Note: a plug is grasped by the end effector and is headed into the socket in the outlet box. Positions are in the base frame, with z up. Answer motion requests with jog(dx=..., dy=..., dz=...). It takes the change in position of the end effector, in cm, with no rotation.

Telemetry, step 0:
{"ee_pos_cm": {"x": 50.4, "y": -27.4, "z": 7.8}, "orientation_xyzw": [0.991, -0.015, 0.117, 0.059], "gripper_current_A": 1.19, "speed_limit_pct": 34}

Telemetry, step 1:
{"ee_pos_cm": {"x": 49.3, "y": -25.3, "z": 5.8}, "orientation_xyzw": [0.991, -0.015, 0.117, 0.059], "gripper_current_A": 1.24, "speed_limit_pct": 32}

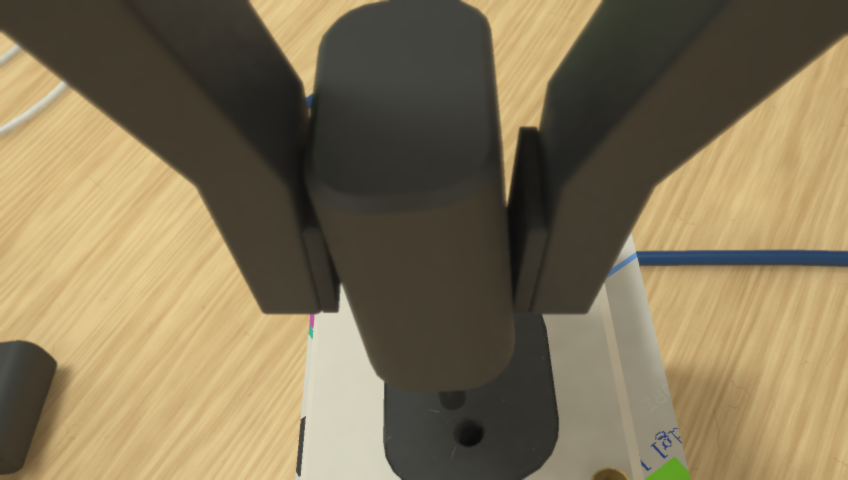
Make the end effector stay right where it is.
jog(dx=0.0, dy=0.0, dz=0.0)
